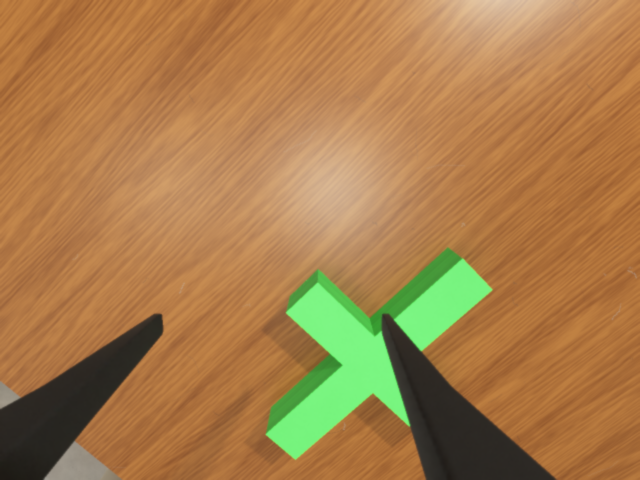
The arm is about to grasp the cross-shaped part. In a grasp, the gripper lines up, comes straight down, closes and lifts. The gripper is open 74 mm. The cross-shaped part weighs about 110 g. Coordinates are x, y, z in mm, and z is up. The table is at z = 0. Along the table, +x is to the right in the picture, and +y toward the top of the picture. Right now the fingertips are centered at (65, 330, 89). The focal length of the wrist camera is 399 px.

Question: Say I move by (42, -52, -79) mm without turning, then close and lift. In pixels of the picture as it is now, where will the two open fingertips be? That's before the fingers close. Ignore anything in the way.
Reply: (300, 350) and (433, 350)

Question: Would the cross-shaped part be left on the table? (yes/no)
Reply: no
